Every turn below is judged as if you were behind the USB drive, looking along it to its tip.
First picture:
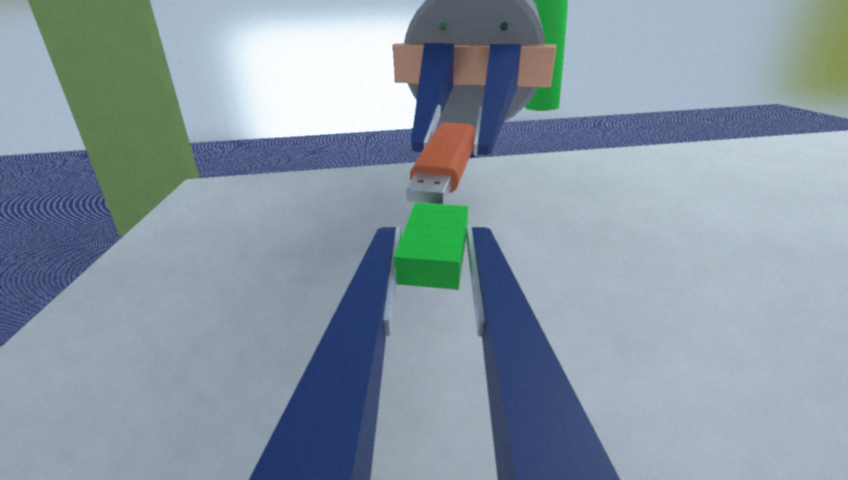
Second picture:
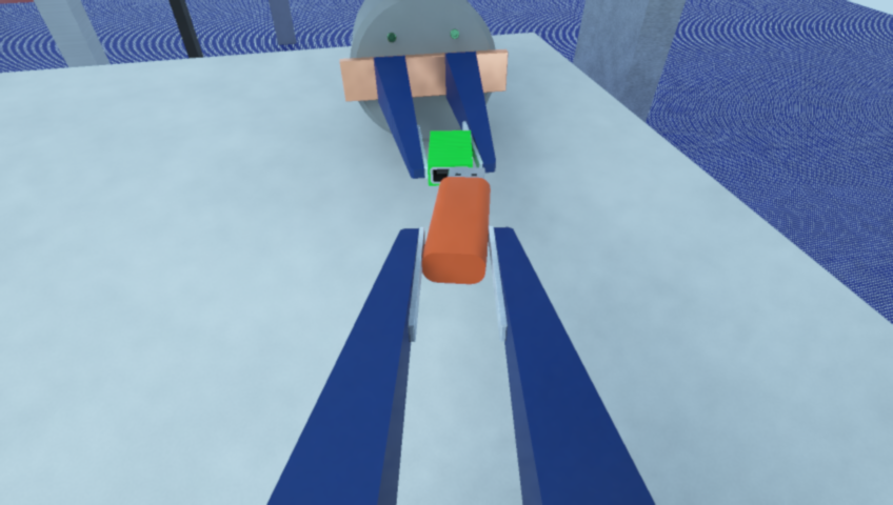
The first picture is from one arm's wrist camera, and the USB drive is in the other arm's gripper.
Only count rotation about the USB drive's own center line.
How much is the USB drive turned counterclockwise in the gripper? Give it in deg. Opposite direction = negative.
0

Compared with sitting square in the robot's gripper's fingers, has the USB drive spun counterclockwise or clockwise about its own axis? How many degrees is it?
0°

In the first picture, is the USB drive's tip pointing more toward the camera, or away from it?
Toward
